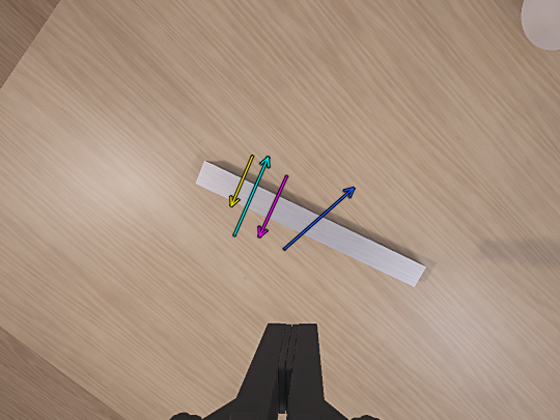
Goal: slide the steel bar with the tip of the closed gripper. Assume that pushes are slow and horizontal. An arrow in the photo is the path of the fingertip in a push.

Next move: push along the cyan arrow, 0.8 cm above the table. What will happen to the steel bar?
It slides, and turns clockwise by about 25° (seen from above).
